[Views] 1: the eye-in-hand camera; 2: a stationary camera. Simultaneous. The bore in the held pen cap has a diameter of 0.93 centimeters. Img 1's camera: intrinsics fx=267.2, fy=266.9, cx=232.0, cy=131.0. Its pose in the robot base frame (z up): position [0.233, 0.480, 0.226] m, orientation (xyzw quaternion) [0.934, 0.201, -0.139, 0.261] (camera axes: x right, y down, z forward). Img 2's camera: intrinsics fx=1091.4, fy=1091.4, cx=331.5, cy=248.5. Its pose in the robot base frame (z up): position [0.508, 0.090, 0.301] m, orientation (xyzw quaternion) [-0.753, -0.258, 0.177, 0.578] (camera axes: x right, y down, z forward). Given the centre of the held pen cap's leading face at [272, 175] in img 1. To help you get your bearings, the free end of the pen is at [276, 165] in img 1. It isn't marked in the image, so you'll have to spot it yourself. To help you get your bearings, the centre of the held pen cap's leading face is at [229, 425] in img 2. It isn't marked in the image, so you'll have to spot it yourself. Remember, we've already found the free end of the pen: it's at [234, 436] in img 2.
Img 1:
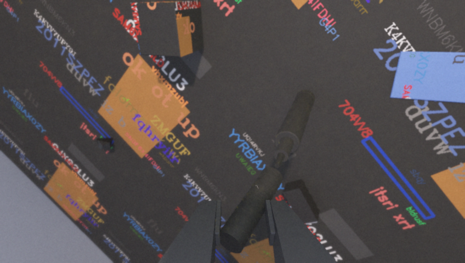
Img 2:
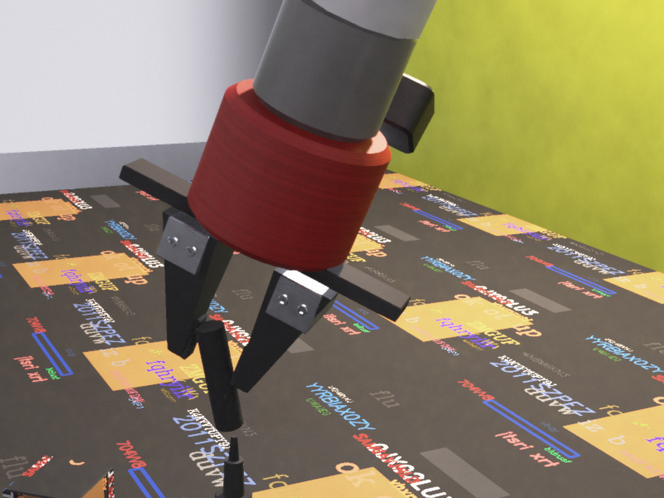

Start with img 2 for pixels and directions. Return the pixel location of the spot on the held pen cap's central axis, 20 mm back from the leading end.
[220, 380]
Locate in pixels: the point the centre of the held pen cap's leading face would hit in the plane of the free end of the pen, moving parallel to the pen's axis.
[229, 438]
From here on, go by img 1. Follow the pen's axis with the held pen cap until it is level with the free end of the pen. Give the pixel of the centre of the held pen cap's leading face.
[275, 169]
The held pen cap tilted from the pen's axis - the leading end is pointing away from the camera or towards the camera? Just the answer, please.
towards
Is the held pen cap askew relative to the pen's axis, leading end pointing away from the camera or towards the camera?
towards
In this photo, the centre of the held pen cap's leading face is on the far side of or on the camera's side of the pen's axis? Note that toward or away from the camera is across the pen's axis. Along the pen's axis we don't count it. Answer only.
far side
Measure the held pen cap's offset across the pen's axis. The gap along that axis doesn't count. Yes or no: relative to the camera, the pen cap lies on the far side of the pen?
Yes
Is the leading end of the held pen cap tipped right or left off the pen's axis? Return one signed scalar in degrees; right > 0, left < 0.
7
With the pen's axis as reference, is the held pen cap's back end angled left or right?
left
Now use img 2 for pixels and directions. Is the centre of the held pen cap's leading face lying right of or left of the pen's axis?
left
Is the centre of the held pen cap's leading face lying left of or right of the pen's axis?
left
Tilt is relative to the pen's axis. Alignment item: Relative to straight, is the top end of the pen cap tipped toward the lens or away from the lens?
The top end is tipped 3° toward the lens.
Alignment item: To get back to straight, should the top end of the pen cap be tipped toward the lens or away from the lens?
The top end should be tipped 3° away from the lens.
